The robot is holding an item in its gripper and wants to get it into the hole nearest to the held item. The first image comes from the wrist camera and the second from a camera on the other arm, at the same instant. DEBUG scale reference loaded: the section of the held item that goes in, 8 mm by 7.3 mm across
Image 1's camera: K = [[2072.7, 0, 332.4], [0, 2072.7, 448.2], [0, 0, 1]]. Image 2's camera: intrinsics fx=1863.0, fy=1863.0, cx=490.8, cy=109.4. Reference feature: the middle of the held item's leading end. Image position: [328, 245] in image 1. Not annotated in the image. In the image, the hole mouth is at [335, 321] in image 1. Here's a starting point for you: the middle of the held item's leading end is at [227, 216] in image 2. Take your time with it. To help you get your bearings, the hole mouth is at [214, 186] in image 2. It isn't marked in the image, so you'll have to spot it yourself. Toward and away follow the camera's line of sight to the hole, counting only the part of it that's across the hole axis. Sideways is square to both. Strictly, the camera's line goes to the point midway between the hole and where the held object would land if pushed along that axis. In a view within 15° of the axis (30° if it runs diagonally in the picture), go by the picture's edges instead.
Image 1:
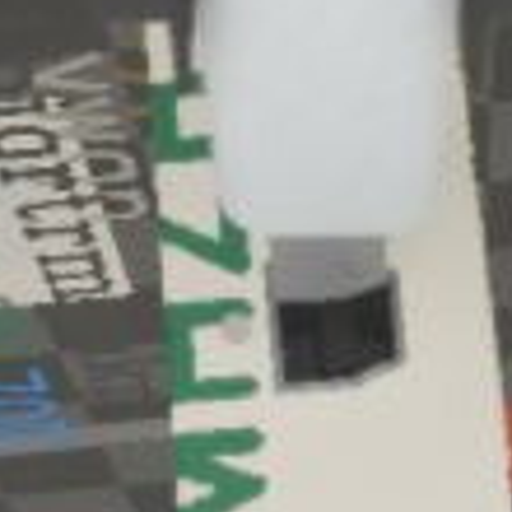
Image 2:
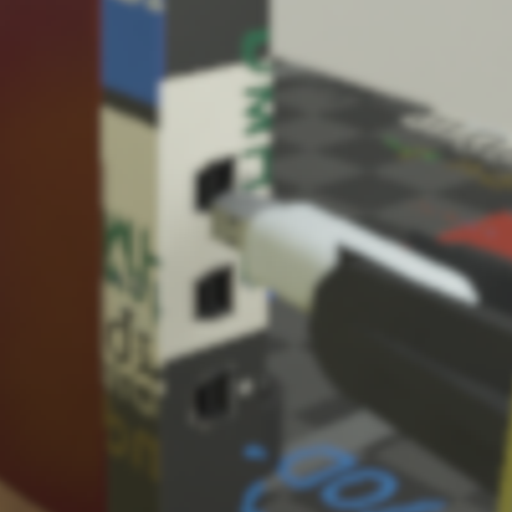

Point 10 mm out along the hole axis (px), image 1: [335, 258]
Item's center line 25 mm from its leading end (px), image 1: [328, 36]
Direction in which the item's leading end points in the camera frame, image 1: [0.00, 0.36, 0.93]
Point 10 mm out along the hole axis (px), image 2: [255, 204]
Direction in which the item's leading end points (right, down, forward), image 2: [-0.71, -0.28, 0.65]
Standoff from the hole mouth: 3 mm
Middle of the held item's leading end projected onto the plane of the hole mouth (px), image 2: [215, 210]
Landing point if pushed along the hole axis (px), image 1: [328, 265]

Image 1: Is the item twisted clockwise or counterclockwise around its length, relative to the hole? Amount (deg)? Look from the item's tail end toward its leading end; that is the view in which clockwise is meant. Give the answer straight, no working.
Clockwise, 4.9°

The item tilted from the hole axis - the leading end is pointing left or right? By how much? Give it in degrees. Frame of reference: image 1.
Left, 0.3°

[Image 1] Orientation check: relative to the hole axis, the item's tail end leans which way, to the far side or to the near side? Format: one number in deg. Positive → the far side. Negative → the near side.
+1.7

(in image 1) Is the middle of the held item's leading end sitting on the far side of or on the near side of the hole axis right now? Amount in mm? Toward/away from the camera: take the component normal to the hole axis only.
Far side, 4 mm

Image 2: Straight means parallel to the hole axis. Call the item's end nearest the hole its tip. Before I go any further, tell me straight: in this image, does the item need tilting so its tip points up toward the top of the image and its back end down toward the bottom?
No

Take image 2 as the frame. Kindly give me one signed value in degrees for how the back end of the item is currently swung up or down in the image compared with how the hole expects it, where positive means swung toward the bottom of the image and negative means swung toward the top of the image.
+1.6°
